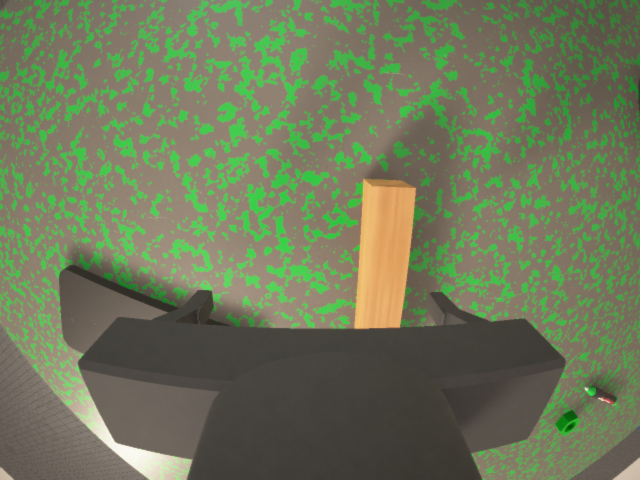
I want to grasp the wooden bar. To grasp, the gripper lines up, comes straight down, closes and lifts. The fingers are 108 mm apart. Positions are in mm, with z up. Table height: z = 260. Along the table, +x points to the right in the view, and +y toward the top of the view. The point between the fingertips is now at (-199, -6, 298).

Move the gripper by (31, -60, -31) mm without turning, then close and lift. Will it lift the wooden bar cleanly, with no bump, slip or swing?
Yes.

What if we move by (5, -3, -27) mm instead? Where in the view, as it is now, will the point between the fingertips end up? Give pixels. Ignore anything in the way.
(328, 283)

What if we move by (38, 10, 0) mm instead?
(399, 281)

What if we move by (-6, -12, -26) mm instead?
(310, 297)

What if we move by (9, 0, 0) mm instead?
(340, 301)

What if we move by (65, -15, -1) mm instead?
(442, 320)

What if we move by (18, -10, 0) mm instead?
(356, 317)
